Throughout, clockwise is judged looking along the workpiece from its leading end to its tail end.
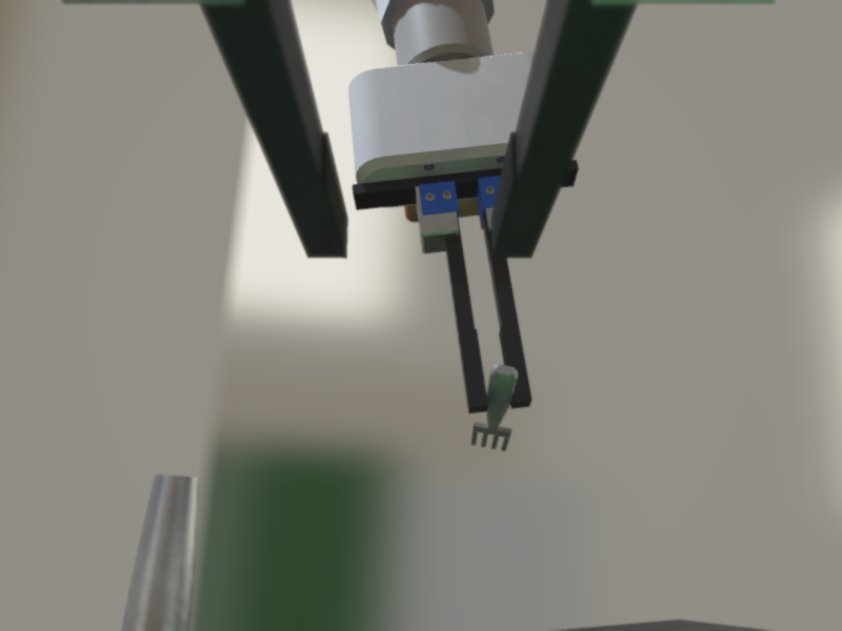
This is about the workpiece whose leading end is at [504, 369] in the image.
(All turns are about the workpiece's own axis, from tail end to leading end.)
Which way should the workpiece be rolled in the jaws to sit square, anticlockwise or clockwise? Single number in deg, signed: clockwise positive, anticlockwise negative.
-18

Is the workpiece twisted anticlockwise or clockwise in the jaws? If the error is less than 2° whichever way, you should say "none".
Clockwise
